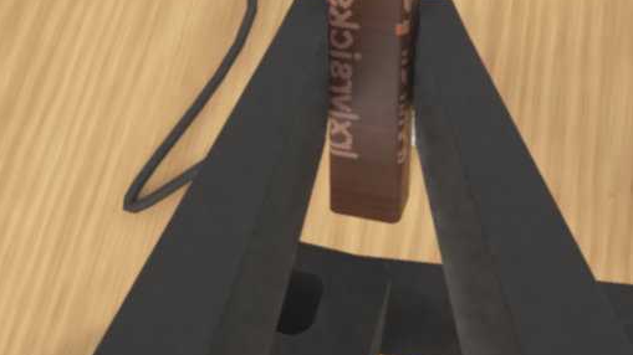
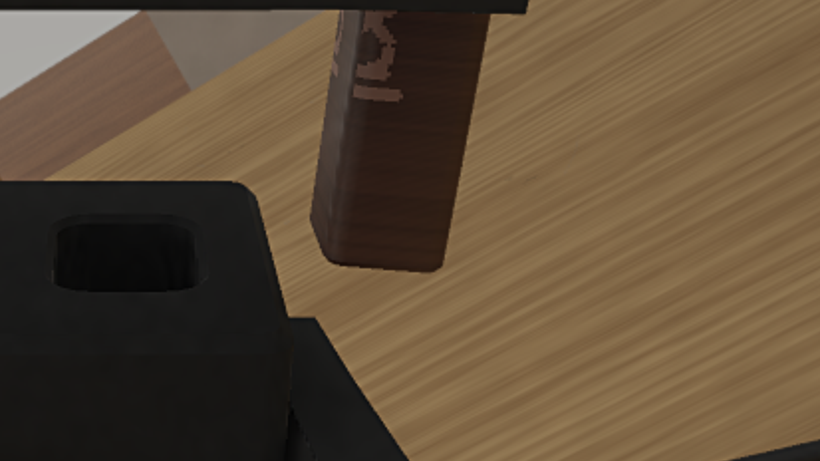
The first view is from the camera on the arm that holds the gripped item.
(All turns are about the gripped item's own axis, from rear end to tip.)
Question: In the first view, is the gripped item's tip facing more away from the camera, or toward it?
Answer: away

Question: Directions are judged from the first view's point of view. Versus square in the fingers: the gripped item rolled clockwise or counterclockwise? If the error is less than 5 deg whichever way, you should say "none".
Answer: clockwise

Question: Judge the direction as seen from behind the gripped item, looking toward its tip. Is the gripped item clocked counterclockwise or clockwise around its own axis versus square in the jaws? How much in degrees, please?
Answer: clockwise, 14 deg

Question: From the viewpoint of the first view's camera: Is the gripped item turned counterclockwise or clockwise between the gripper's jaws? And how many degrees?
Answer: clockwise, 14 deg

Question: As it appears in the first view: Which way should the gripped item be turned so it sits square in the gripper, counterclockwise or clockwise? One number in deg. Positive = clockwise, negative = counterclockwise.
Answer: -14
